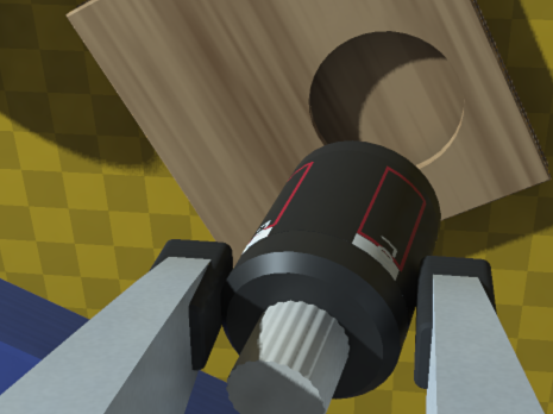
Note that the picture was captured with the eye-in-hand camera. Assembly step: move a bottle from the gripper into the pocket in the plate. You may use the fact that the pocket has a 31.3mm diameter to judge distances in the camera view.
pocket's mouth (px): [385, 106]
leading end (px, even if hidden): [365, 204]
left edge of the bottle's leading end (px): [302, 189]
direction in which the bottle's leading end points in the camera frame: [0.29, -0.55, 0.79]
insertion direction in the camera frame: [0.12, -0.51, 0.85]
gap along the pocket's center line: 32.1 mm
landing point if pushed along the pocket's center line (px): [376, 126]
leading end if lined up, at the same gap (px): [375, 181]
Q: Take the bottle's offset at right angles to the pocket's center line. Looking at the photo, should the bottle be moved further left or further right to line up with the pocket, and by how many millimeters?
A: Further right, 1.2 mm
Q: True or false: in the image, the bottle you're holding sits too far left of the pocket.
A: True
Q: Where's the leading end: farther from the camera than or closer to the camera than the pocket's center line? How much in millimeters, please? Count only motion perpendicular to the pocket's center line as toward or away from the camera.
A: farther, 4.7 mm
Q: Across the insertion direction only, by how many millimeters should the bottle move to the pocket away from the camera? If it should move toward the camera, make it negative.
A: -4.7 mm
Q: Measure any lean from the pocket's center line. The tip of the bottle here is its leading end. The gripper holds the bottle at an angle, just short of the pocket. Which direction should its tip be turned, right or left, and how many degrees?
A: Left, 9.6 degrees
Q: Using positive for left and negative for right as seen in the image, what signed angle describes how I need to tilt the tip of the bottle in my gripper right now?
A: 9.6°
